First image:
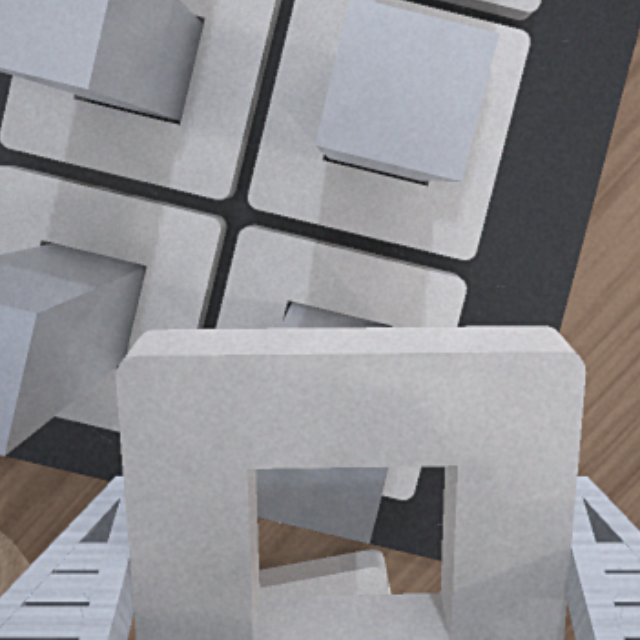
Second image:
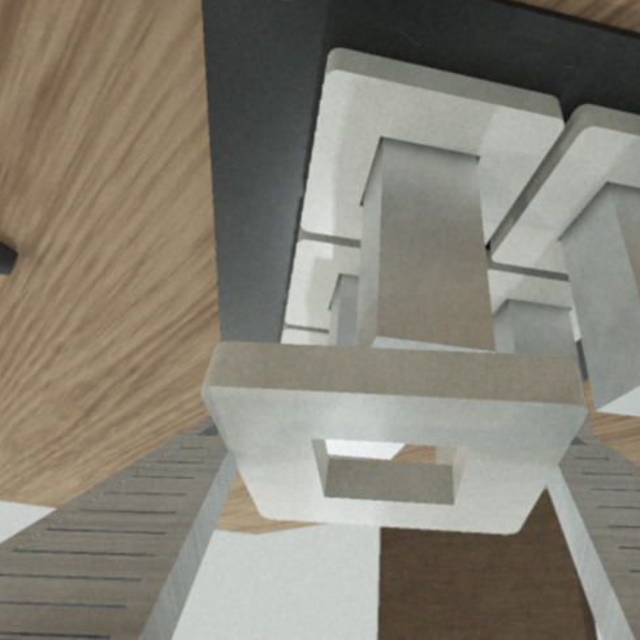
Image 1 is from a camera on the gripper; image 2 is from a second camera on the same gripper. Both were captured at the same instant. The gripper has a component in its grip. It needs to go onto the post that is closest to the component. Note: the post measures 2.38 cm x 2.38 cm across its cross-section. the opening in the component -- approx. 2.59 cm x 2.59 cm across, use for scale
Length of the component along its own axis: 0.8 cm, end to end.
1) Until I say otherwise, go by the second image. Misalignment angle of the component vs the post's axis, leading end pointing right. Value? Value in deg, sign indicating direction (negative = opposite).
1
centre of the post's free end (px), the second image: (419, 368)
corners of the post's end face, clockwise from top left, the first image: (260, 367), (405, 403), (369, 543), (225, 509)
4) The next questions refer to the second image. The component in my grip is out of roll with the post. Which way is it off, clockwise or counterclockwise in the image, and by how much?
Counterclockwise, by 14°.
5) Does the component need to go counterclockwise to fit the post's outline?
No
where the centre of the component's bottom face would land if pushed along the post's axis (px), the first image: (350, 470)
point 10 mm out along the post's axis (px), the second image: (420, 415)
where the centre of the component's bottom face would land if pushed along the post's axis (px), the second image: (392, 363)
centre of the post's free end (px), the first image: (315, 456)
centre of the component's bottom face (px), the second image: (391, 432)
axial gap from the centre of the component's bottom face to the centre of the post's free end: 14.4 mm
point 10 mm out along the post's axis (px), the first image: (311, 484)
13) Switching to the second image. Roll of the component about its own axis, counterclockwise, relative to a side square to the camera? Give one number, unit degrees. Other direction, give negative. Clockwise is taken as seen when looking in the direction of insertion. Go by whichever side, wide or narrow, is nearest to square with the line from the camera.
1
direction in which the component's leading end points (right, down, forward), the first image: [-0.03, -0.21, 0.98]
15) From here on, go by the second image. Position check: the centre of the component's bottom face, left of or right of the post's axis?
left
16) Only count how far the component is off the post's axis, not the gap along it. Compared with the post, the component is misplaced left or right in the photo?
Left
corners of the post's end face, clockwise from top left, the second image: (376, 336), (496, 352), (453, 394), (353, 383)
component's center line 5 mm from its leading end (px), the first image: (351, 540)
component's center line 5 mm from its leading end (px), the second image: (389, 457)
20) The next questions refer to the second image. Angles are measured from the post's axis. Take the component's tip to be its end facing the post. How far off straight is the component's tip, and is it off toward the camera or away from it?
10°, away from the camera
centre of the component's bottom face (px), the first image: (350, 515)
